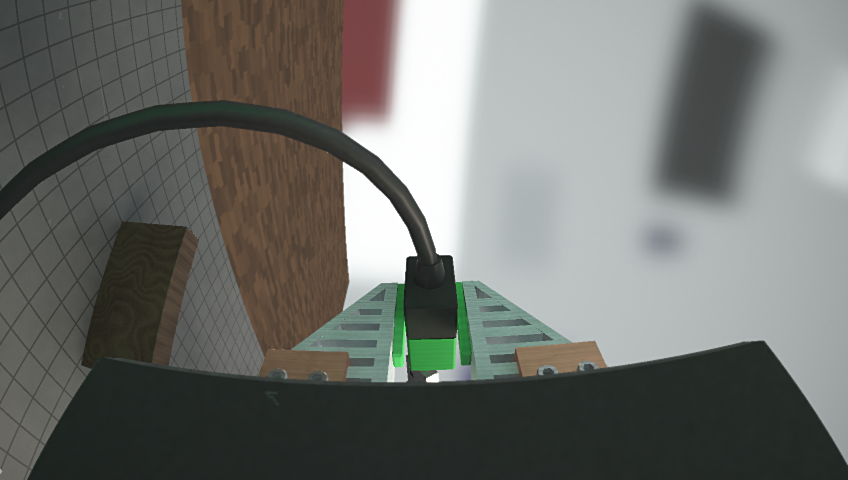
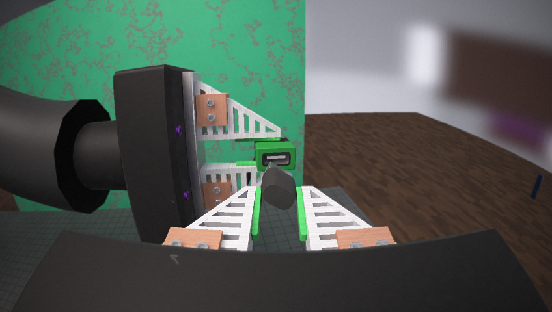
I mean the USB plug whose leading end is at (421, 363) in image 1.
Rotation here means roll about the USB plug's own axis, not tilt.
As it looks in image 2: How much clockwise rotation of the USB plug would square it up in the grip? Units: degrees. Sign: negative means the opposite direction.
-31

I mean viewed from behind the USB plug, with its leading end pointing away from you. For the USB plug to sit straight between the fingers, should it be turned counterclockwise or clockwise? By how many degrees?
Counterclockwise, 31°

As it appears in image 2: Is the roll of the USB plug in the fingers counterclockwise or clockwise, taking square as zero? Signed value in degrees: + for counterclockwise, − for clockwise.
-31
